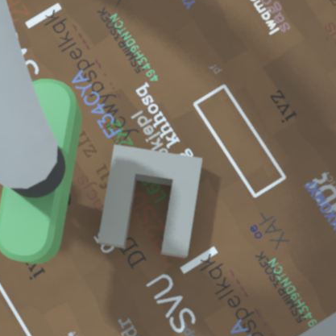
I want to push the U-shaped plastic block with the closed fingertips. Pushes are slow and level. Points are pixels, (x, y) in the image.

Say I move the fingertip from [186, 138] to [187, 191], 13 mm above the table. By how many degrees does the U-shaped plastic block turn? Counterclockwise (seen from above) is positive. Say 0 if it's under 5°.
-24
